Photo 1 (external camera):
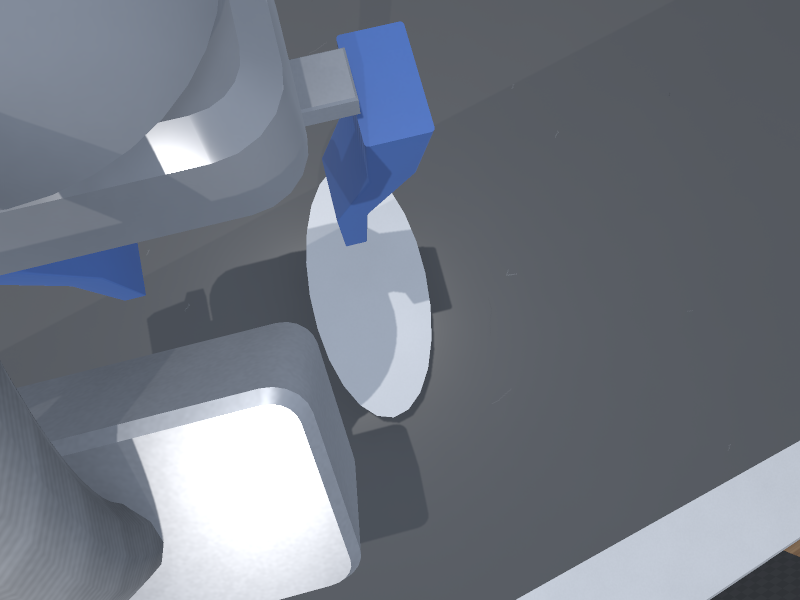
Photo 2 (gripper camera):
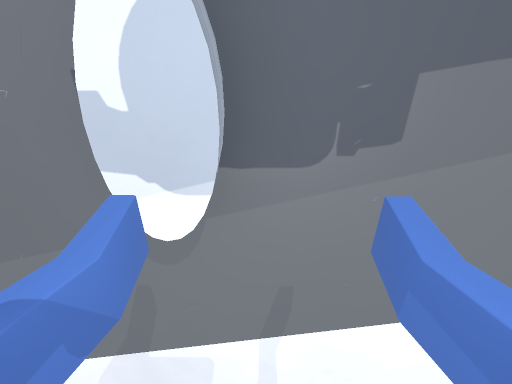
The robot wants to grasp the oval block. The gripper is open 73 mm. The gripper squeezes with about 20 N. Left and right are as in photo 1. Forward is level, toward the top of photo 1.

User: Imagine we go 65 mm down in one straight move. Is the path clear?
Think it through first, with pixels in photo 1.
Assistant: Path of the gripper's tip: [241, 241] to [282, 282]
Height above the table: 56 mm to -10 mm
After 37 mm, a finger hits the oval block at [354, 270].
Answer: No
